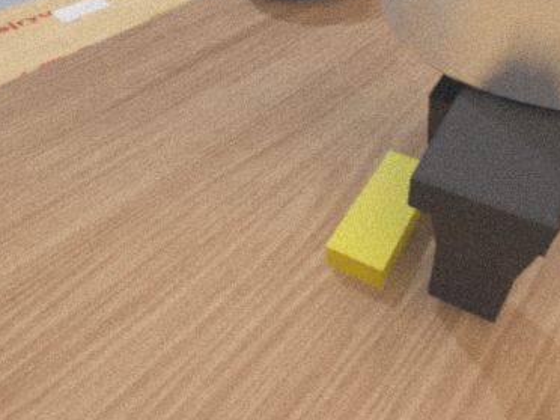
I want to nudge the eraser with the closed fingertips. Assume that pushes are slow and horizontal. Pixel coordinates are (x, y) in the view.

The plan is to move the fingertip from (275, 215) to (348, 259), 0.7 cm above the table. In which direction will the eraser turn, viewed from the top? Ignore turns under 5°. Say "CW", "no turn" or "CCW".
CCW

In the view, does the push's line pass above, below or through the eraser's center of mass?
Below it

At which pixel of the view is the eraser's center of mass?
(385, 213)

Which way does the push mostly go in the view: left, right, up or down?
right
